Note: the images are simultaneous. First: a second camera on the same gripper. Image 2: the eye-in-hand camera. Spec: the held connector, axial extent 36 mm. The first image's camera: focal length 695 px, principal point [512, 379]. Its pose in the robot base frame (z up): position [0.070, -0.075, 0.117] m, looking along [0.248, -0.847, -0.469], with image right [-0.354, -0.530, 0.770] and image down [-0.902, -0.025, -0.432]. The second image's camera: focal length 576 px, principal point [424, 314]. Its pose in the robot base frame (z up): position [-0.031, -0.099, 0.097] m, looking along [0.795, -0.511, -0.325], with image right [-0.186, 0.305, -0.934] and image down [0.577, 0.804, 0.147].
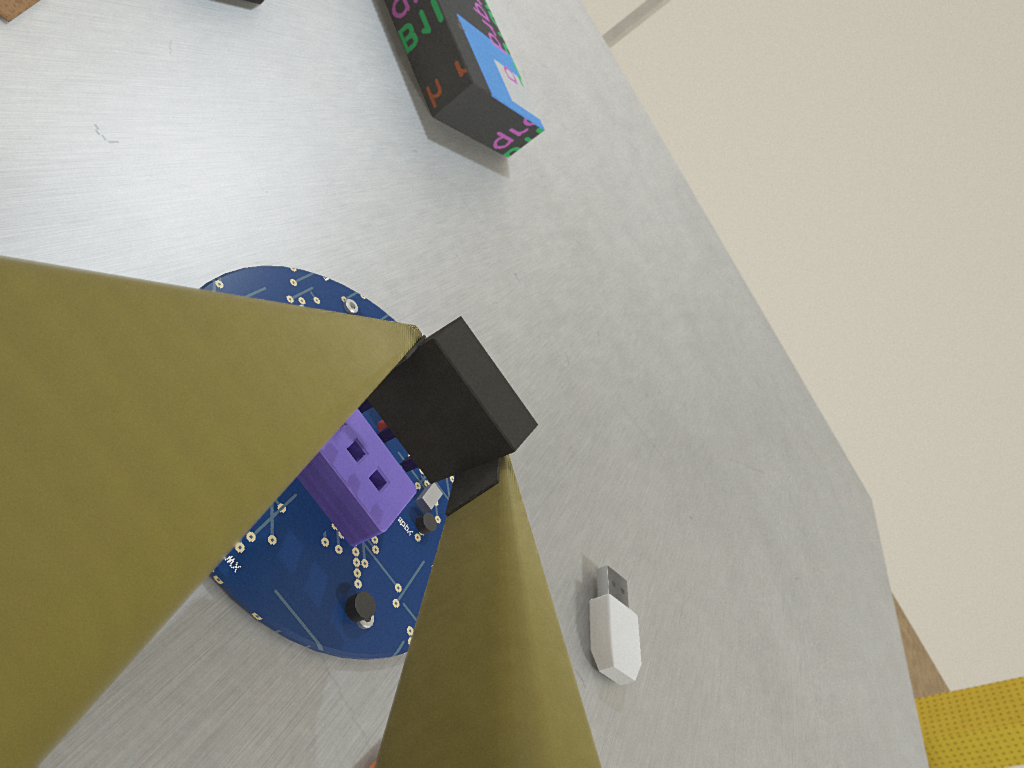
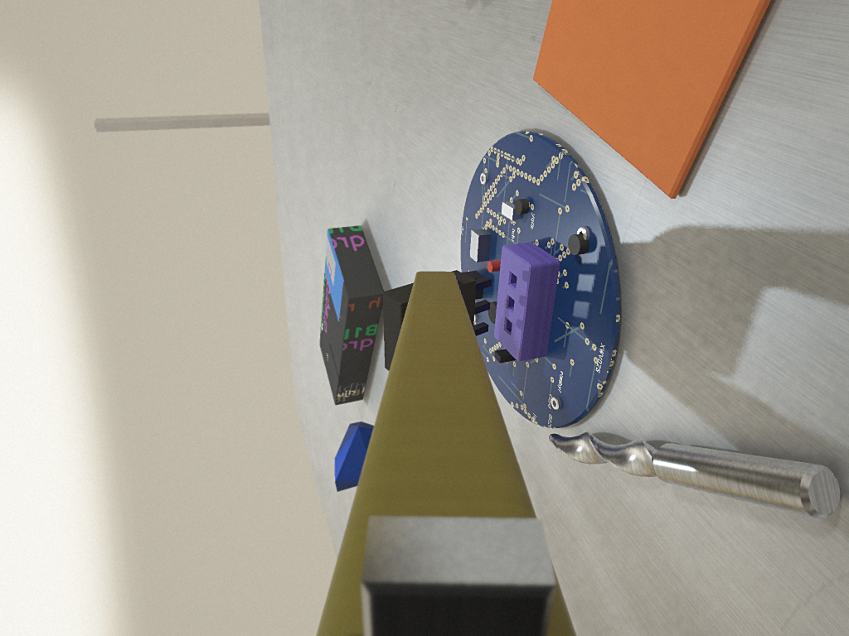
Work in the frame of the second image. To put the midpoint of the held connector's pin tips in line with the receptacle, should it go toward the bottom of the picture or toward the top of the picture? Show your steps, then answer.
Tip at [487, 304], receptacle at [510, 304]
Gap along the axis ≈ 7.2 mm
Pushed straight in, it lands at [508, 301]
Its miss has a component of 3.2 px toward the top of the picture
Scale that way ≈ 3.17 px/mm
Offset = 3.2 / 3.17 = 1.0 mm
Answer: Down
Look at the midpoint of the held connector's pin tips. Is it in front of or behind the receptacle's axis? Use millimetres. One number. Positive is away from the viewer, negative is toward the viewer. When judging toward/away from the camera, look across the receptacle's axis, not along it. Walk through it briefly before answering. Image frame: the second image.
The second image: tip at [487, 304], receptacle at [510, 304]
The first image: tip at [384, 435], receptacle at [357, 450]
Let g be the gap along the axis, d the offset away from the second image's camera, and s the offset downward in the second image
s ≈ -1.0 mm
In the second image it looks 6.9 mm out along the axis: 0.89 g + 0.46 d = 6.9
In the first image it looks 0.0 mm across the axis (down is positive): -0.64 d - 0.77 s = 0.0
Solving: g = 7.1 mm, d = 1.2 mm
Answer: +1.2
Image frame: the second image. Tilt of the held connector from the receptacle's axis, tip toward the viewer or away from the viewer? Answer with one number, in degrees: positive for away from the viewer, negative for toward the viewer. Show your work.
If it were straight, the held connector would be seen about 65° from end-on
It's seen about 52° from end-on
Its rear end leans 65 - 52 = 13° toward the viewer, so its tip points away from the viewer
Answer: +13
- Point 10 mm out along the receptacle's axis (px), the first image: [389, 432]
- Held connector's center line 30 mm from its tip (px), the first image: [469, 392]
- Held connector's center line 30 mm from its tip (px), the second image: [408, 332]
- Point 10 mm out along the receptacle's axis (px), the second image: [481, 308]
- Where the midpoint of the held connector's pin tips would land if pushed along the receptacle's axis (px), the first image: [361, 448]
